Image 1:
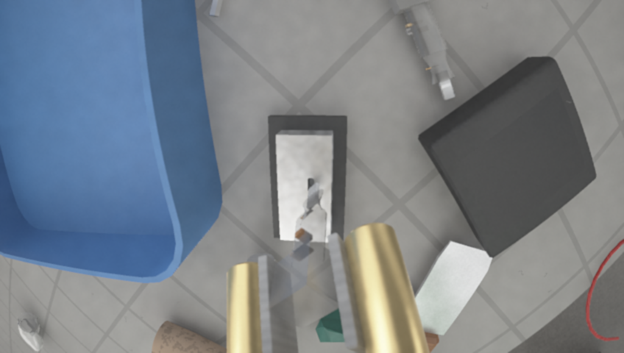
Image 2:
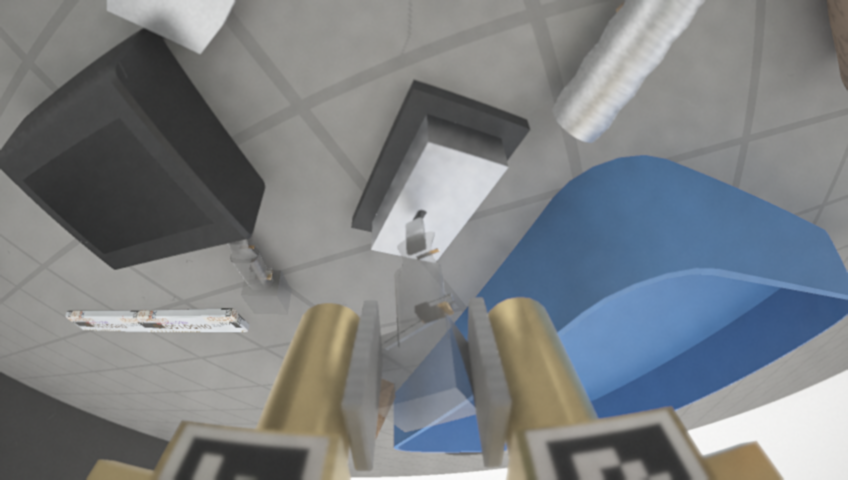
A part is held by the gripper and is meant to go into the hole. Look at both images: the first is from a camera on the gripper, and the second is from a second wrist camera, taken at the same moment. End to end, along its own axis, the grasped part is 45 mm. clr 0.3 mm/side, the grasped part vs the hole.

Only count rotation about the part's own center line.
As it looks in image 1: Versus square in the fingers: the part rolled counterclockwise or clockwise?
Counterclockwise
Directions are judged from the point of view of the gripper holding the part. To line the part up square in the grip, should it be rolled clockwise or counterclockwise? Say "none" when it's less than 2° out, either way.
Clockwise
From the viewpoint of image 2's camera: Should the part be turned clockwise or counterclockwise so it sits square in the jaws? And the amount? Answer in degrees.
25° clockwise
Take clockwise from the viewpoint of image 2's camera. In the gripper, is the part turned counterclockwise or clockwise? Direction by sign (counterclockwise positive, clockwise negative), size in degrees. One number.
25
